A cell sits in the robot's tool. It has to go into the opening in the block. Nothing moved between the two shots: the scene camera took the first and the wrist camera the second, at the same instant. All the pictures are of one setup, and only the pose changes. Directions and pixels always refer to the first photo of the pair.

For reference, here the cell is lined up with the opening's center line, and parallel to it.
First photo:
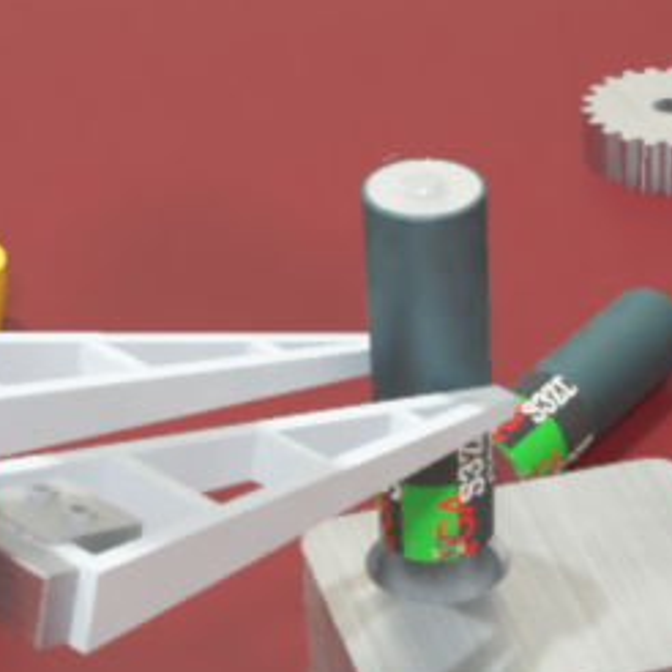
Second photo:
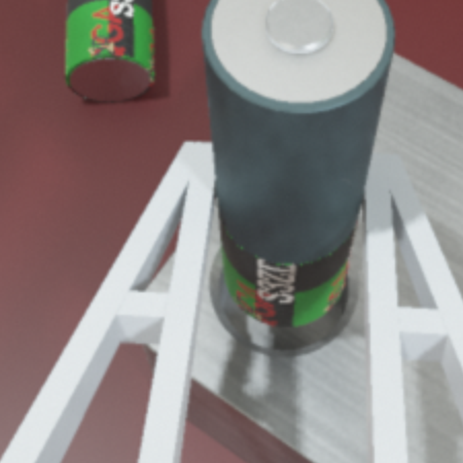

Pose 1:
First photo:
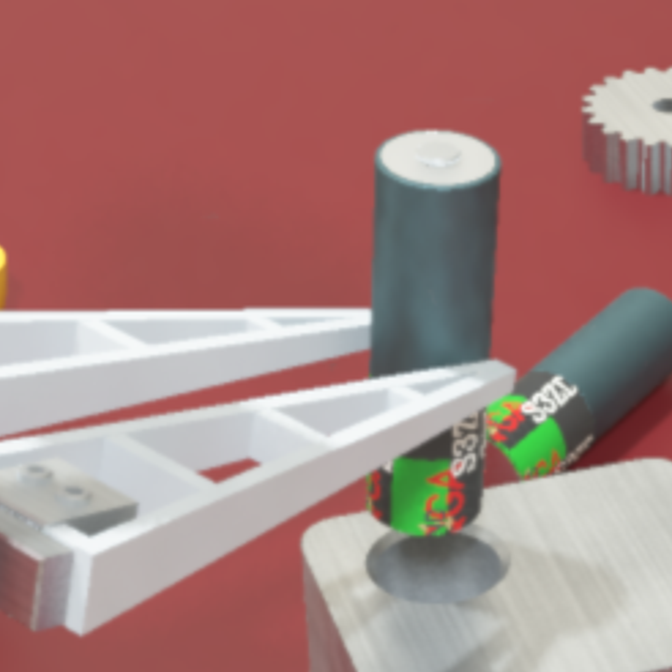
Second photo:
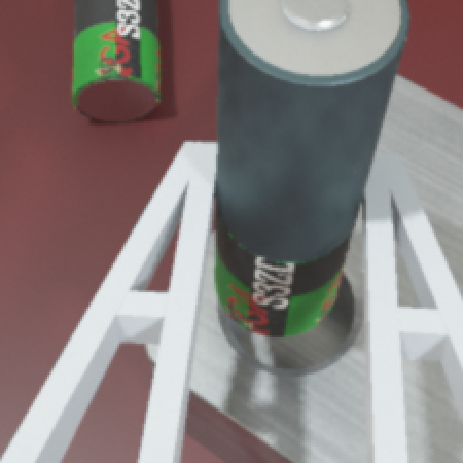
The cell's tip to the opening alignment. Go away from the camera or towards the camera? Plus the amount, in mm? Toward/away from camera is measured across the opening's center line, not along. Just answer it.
Towards, 2 mm
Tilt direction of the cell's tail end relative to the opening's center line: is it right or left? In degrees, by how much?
Right, 4°
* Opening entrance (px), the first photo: (438, 560)
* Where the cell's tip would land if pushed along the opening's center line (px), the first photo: (426, 555)

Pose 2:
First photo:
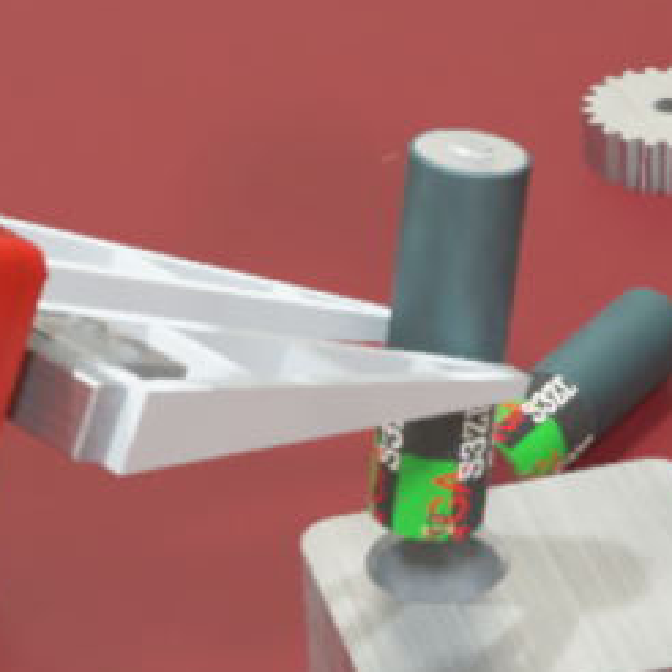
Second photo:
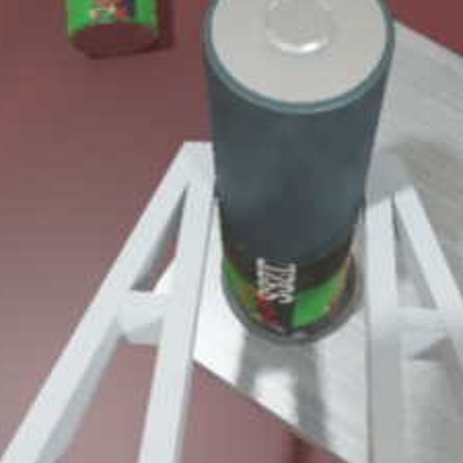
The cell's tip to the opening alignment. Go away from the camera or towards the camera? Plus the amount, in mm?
0 mm
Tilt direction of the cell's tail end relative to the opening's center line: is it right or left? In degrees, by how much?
Right, 8°
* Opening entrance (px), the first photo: (438, 560)
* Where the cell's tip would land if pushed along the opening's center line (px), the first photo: (427, 561)

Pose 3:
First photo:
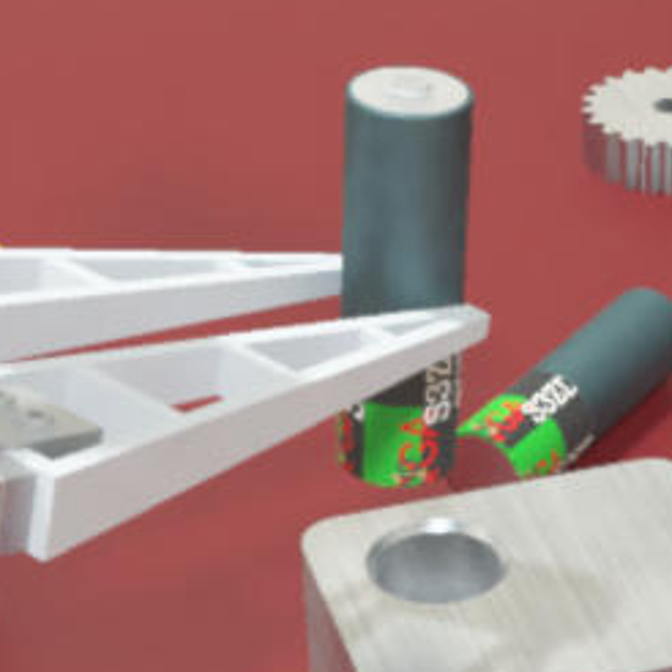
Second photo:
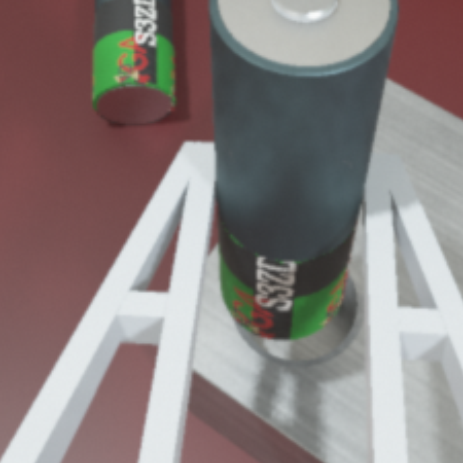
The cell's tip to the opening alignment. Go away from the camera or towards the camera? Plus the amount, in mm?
Away, 2 mm
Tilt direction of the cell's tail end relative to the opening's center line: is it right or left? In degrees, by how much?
Right, 4°
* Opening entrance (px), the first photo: (438, 560)
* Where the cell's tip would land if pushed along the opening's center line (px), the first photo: (402, 568)

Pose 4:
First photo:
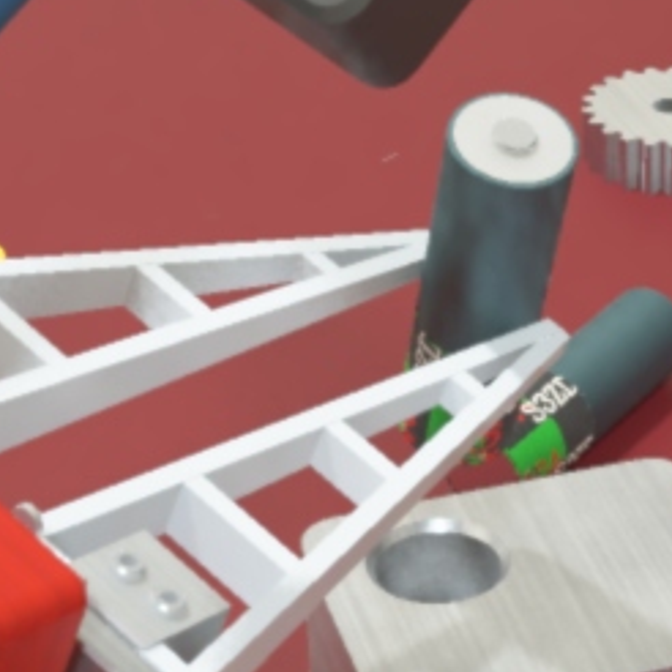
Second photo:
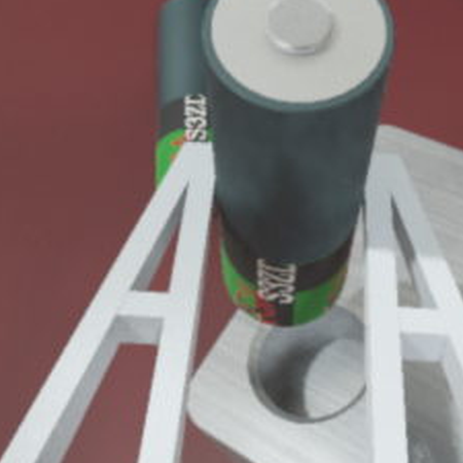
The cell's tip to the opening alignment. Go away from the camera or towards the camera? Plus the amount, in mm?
Away, 1 mm
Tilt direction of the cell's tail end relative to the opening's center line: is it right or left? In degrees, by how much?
Right, 8°
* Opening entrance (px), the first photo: (438, 560)
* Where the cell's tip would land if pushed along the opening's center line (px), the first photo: (461, 562)
